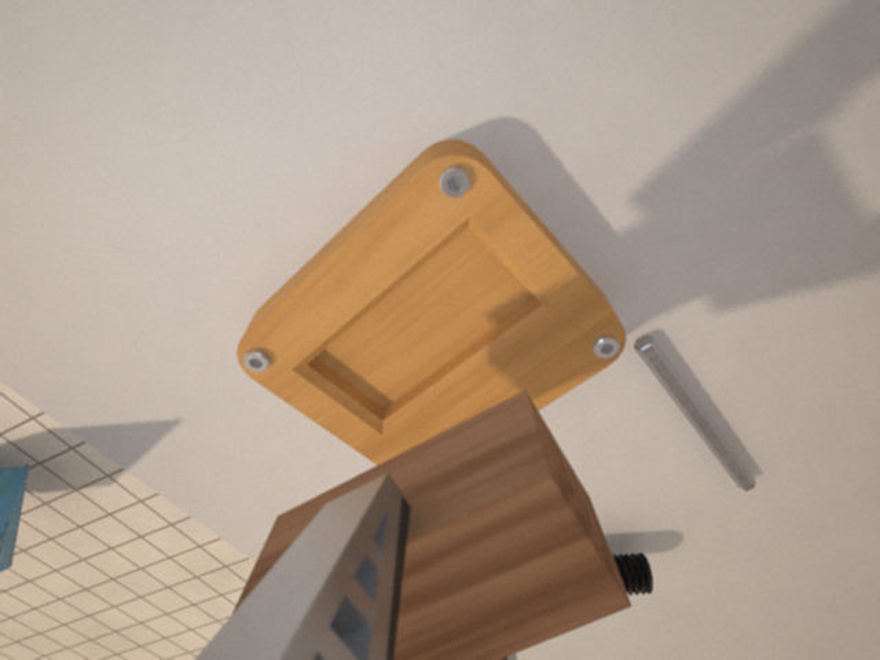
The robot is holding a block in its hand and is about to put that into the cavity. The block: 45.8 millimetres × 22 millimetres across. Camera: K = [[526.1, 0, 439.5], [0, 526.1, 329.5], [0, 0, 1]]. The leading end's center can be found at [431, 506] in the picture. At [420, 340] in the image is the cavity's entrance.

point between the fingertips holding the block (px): [425, 578]
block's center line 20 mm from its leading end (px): [425, 610]
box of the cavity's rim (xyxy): [304, 231, 544, 426]
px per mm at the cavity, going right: 4.8
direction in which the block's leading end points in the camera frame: [0.02, -0.34, 0.94]
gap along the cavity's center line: 35.6 mm
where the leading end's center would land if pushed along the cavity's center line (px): [431, 370]
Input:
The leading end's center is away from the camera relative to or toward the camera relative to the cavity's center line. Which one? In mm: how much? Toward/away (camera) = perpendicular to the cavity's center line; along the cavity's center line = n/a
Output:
away, 7.9 mm
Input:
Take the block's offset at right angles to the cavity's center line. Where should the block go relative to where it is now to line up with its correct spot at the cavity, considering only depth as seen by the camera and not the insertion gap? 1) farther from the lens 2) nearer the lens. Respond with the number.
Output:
2
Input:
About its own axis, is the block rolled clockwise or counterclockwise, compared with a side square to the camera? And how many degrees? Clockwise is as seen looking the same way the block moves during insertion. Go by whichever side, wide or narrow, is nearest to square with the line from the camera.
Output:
counterclockwise, 34°
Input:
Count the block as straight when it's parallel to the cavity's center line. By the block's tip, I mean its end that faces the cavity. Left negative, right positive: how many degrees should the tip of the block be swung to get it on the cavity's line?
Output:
-2°
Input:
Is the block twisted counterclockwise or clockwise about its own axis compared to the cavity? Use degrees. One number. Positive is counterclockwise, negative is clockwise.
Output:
-12
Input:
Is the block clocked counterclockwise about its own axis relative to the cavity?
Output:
no
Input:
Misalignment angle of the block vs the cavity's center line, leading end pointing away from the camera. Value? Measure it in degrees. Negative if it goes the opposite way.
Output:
14
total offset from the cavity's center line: 8.2 mm
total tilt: 14°
